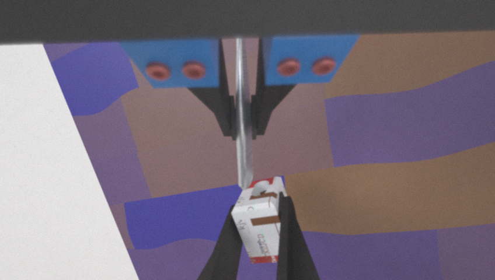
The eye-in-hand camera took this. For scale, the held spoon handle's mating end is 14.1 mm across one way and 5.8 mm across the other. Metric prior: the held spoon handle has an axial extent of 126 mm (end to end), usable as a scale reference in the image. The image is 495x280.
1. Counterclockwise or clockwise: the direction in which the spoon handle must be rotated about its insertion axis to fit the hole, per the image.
counterclockwise
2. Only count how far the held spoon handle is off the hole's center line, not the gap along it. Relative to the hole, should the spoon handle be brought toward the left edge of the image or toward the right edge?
It should be brought toward the right edge.
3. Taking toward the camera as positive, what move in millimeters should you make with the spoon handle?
-7.7 mm
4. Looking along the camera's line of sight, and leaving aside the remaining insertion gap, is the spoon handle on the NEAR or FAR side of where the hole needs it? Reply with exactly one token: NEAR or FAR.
NEAR
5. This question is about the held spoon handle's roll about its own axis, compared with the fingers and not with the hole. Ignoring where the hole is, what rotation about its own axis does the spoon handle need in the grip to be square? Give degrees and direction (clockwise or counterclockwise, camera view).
24° counterclockwise
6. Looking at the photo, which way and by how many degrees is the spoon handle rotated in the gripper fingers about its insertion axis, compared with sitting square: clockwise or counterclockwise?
clockwise, 24°
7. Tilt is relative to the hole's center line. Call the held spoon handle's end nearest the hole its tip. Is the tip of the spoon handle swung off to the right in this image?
No.
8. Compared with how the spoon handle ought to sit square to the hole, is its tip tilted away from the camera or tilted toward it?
Away from the camera
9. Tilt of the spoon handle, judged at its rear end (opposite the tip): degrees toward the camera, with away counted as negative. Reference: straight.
11°
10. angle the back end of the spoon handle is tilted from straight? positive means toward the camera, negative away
+11°
